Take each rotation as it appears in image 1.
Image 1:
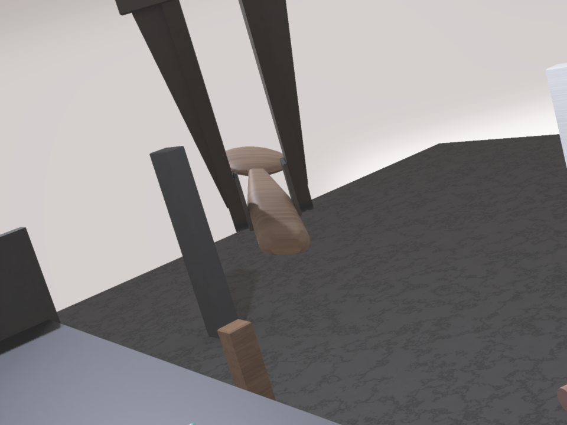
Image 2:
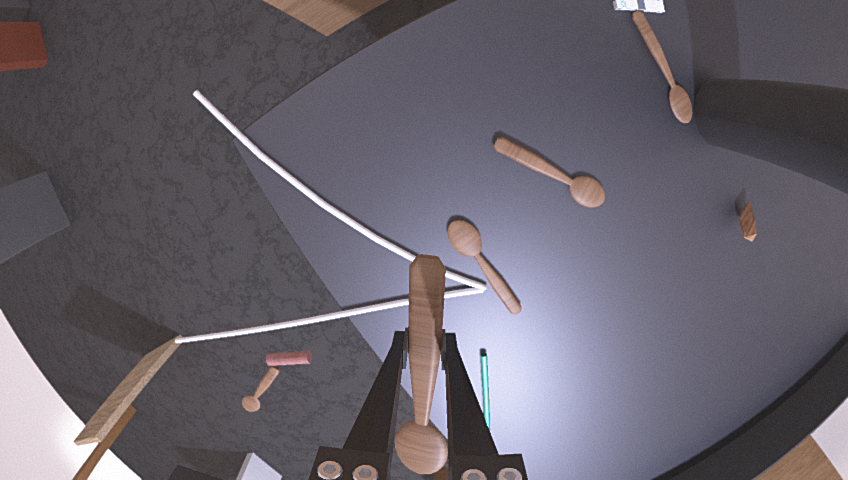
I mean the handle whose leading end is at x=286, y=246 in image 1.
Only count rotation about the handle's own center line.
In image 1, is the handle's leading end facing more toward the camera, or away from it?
Toward
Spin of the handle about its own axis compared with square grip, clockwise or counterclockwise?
Clockwise
